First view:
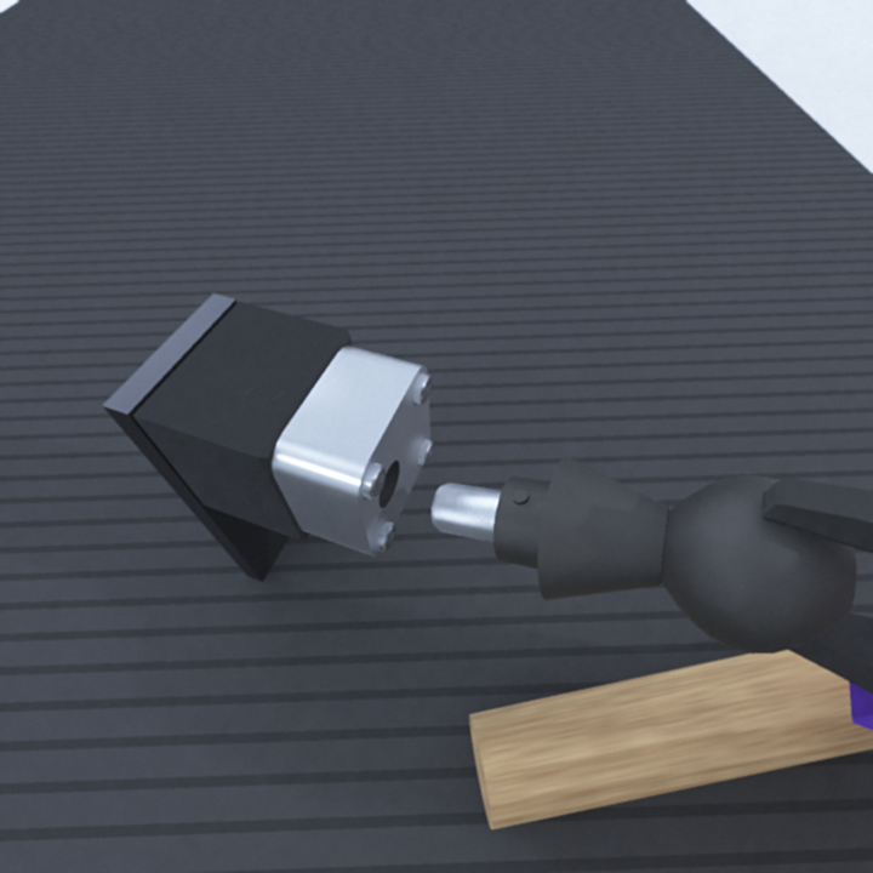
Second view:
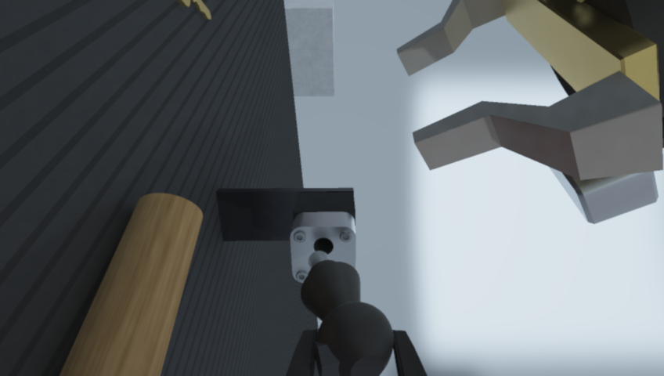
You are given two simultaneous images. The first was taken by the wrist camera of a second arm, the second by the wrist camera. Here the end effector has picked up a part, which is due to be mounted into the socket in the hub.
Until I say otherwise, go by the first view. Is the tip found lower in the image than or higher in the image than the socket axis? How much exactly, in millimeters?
lower, 1.1 mm

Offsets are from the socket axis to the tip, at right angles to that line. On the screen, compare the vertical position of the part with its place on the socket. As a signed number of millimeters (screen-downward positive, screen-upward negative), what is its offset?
+1.1 mm

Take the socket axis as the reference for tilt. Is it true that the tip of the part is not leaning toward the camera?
Yes

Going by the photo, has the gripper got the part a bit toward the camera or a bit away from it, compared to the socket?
A bit away from the camera, 2.3 mm.

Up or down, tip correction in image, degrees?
Up 7°

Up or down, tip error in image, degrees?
Down 7°
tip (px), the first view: (441, 506)
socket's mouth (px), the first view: (389, 484)
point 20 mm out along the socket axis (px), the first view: (475, 512)
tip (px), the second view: (317, 258)
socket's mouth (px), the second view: (323, 246)
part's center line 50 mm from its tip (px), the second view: (347, 325)
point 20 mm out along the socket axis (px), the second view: (321, 267)
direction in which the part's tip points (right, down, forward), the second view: [-0.29, -0.34, 0.90]
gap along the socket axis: 12.2 mm
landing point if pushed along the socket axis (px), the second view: (318, 246)
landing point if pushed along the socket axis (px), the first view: (390, 489)

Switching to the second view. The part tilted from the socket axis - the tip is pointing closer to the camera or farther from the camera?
farther

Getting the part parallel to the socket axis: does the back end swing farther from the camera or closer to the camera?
farther
